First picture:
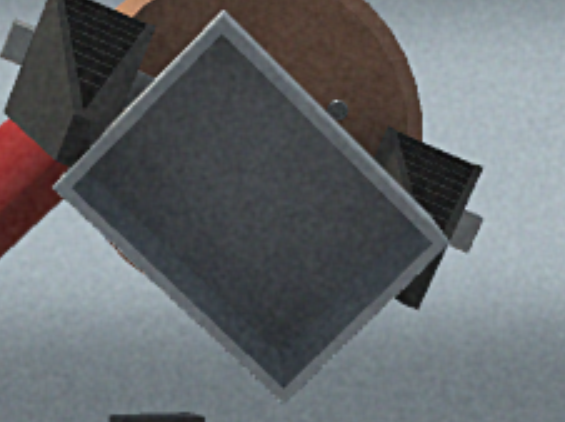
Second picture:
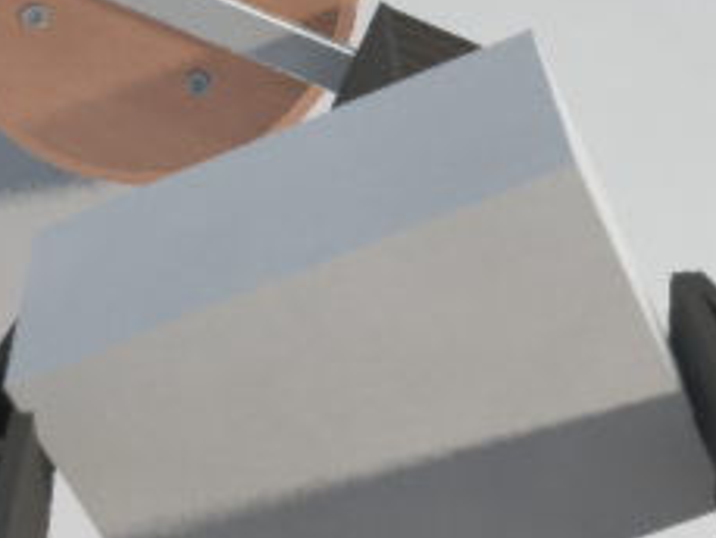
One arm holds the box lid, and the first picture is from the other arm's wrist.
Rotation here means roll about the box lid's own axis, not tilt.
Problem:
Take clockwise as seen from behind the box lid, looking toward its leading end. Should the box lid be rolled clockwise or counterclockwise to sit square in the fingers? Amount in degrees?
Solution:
clockwise, 22 degrees
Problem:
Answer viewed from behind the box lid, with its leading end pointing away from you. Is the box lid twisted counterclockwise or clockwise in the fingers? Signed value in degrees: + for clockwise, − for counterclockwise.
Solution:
-22
